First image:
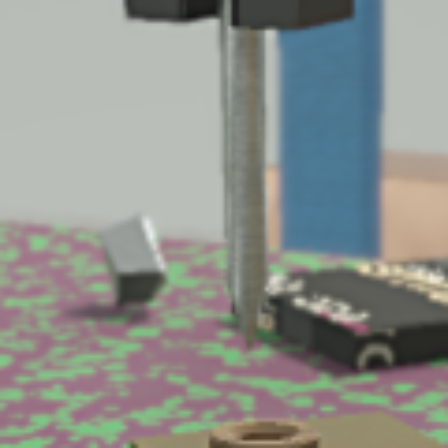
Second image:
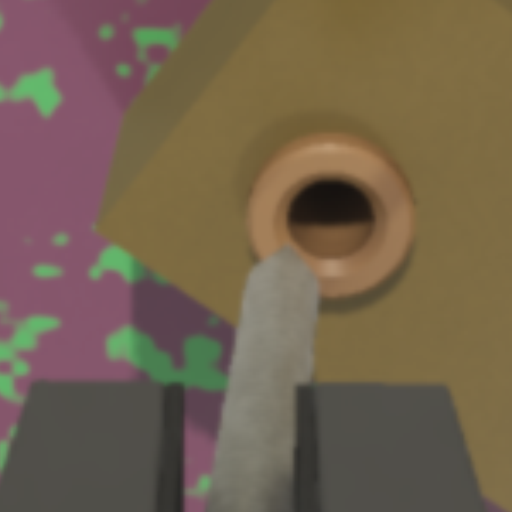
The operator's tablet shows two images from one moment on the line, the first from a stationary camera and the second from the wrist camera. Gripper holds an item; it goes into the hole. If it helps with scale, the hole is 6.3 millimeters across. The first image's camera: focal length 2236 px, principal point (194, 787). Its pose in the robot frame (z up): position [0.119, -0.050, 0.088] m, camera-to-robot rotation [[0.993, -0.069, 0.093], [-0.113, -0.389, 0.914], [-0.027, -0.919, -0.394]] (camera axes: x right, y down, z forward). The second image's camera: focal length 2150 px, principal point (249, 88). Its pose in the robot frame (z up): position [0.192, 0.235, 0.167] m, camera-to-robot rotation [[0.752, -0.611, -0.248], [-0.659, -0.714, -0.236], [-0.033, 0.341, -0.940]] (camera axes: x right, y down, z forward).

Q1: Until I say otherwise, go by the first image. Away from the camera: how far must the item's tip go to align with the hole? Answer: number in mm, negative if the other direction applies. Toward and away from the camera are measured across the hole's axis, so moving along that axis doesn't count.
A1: -3.2
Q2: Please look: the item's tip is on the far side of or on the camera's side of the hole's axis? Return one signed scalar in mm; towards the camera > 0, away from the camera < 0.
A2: -3.2
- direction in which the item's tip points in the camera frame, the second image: [0.07, -0.30, 0.95]
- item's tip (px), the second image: (288, 249)
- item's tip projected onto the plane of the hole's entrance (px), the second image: (290, 199)
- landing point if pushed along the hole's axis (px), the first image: (251, 424)
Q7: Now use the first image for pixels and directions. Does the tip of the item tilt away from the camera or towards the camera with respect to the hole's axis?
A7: towards
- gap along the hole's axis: 8.5 mm
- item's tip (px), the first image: (249, 347)
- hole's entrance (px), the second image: (330, 224)
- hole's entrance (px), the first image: (263, 431)
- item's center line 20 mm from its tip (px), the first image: (244, 158)
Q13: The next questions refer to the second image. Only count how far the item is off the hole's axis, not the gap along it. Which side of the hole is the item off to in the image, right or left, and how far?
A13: Left, 2.9 mm
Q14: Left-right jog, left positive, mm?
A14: -2.9 mm
